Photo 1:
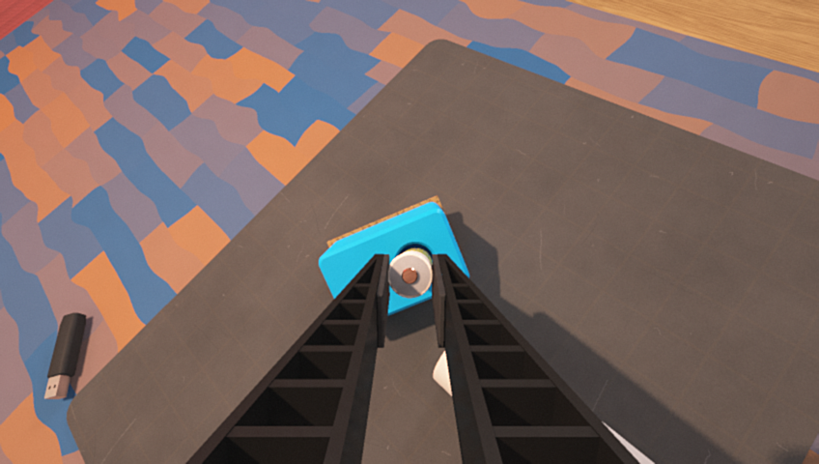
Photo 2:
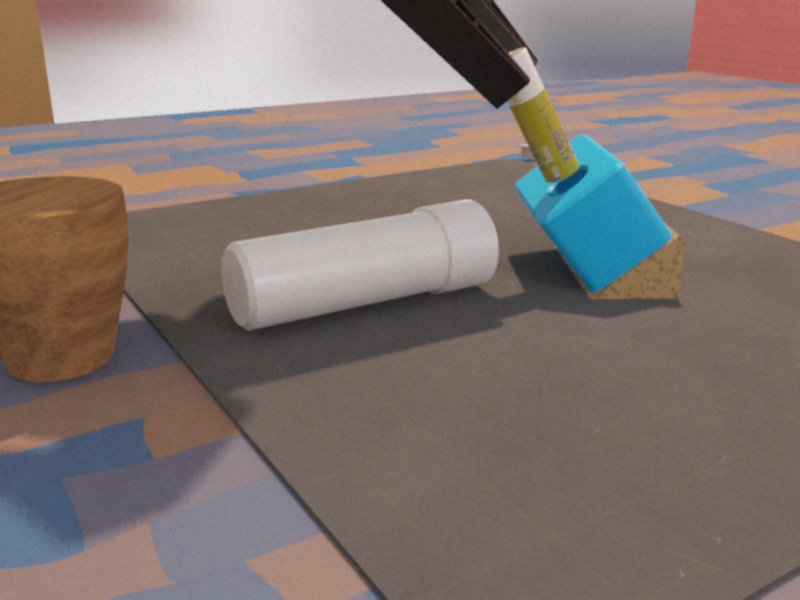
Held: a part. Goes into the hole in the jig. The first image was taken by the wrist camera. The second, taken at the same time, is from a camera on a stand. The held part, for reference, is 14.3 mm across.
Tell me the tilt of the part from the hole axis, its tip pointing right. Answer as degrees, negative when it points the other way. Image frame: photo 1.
+3
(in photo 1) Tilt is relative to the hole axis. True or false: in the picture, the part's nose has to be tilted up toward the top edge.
True
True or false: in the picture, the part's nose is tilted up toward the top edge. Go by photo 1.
False
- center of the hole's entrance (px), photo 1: (415, 262)
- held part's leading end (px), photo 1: (415, 264)
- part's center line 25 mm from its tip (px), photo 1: (413, 269)
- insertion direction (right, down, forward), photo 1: [0.00, -0.15, 0.99]
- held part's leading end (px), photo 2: (562, 173)
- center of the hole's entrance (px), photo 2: (567, 180)
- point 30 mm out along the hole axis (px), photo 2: (523, 120)
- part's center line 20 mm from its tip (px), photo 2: (541, 128)
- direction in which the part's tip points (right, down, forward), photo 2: [0.47, 0.80, 0.36]
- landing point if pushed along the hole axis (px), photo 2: (567, 180)
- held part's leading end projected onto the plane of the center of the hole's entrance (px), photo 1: (415, 262)
